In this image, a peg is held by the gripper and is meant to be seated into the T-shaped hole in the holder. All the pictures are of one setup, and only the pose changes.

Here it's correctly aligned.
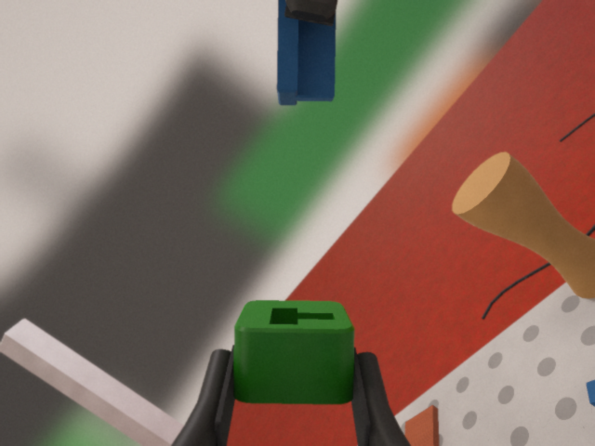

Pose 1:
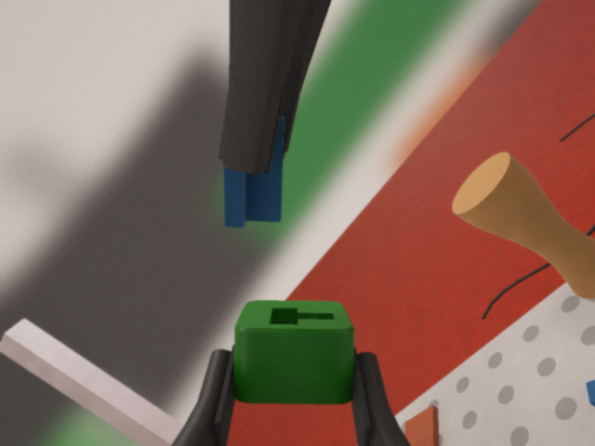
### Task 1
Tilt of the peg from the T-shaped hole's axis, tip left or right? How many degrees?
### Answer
1° left
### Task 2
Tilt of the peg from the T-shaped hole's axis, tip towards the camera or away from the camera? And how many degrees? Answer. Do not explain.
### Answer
18° away
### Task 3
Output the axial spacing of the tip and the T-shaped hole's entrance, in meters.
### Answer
0.025

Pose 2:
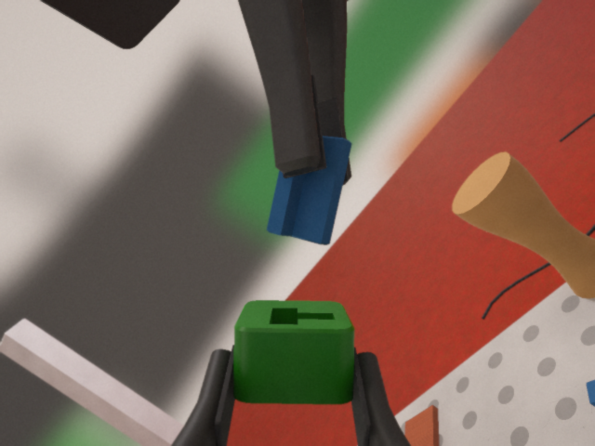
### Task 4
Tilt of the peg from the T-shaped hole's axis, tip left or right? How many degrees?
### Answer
11° left
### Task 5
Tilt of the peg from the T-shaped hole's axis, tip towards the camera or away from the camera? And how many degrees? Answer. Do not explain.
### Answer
0°
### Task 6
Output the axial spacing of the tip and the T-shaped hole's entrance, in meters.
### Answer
0.020

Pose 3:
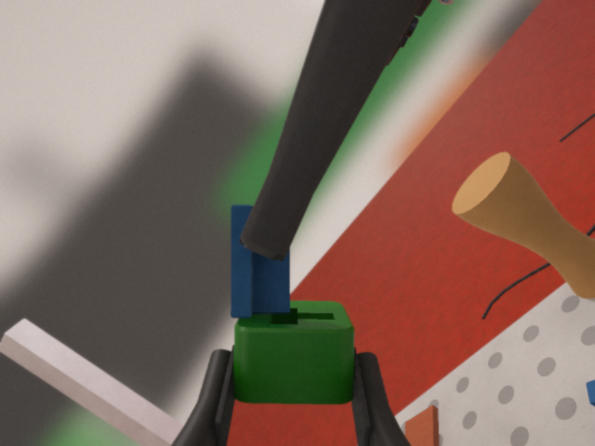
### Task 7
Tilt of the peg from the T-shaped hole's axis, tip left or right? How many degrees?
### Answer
1° right
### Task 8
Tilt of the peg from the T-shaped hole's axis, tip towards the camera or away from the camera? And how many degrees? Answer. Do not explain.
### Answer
2° towards
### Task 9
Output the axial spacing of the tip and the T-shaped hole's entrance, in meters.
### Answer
0.001

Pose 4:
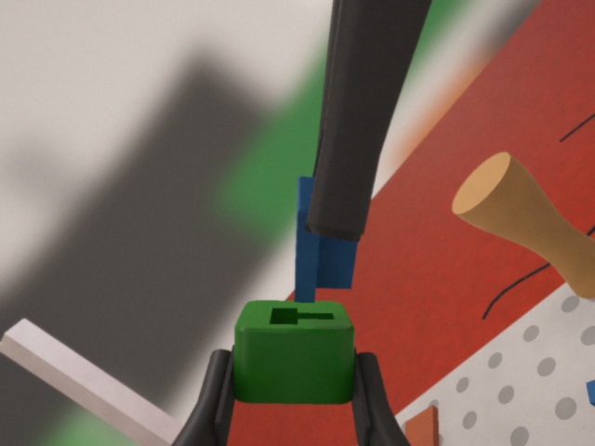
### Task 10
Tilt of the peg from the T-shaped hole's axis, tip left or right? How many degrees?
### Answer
2° left
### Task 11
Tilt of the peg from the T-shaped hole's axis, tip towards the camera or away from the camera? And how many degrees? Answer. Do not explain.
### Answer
34° away
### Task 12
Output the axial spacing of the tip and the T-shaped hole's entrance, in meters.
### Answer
0.009
